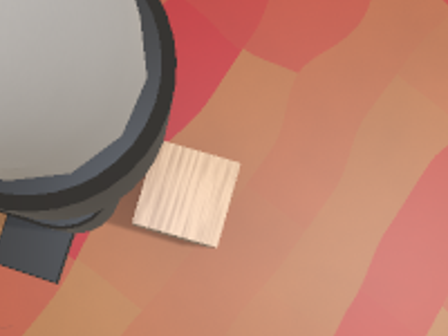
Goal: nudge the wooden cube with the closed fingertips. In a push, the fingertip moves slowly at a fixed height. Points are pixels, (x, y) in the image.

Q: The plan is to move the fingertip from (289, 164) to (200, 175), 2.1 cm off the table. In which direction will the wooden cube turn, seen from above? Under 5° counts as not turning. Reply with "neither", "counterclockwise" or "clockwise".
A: counterclockwise
